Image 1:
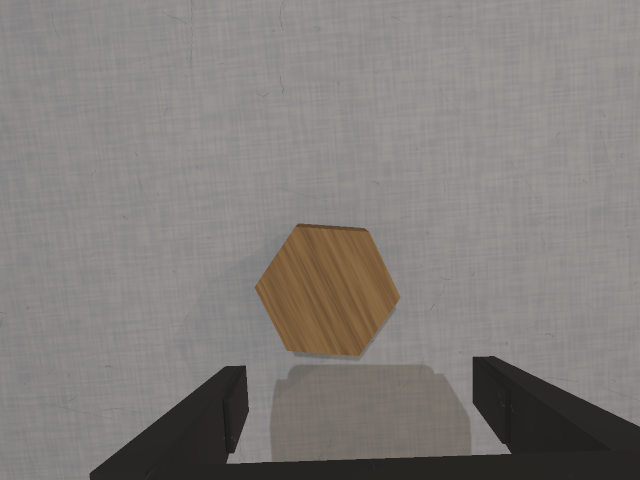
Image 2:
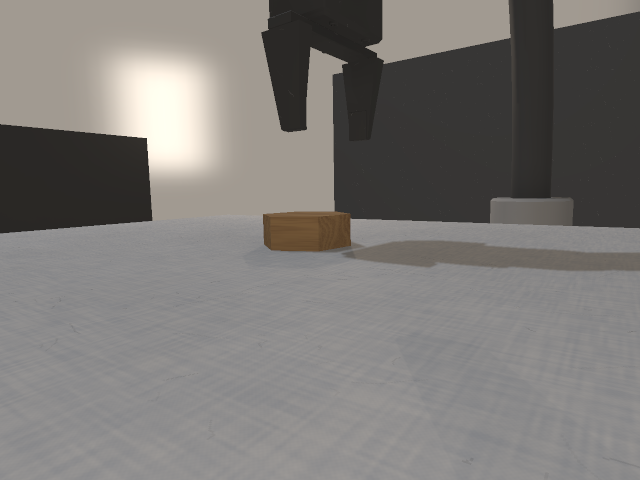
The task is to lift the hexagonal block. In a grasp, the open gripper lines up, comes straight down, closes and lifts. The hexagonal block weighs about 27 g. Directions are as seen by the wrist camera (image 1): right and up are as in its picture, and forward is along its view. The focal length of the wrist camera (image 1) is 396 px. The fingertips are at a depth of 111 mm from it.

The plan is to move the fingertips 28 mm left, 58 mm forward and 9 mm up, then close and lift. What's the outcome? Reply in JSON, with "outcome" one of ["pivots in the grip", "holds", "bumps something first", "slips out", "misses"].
{"outcome": "bumps something first"}

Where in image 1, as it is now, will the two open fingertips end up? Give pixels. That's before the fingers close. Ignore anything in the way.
[206, 316] and [353, 310]

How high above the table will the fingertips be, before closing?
10 mm

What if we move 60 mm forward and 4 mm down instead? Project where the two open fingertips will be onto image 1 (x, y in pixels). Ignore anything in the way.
[273, 344] and [418, 338]

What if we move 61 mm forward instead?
[273, 335] and [418, 330]

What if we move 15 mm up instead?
[247, 336] and [472, 327]

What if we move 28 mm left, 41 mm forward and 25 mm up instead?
[195, 282] and [359, 275]
